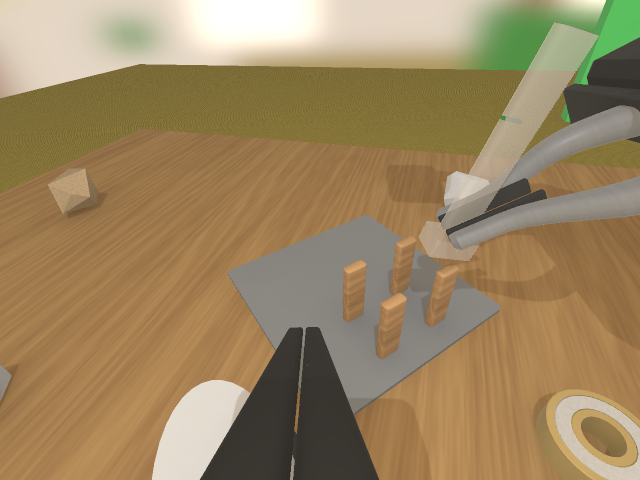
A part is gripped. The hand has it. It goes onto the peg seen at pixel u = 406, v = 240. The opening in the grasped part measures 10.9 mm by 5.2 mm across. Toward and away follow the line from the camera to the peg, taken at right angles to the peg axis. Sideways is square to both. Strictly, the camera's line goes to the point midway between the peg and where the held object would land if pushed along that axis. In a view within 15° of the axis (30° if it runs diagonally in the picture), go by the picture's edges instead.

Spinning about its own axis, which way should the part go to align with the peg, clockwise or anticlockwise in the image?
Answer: It should go anticlockwise.

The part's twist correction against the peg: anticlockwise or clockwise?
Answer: The twist correction is anticlockwise.

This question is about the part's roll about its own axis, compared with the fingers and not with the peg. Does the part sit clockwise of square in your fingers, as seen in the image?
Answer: No

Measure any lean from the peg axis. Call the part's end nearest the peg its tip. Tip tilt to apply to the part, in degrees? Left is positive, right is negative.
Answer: -15°

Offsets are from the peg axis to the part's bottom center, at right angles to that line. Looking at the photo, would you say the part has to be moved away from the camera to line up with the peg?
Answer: Yes

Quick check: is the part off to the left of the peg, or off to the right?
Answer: It's off to the right.

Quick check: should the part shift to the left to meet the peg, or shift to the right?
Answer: It should shift to the left.

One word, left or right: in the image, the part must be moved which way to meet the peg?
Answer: left
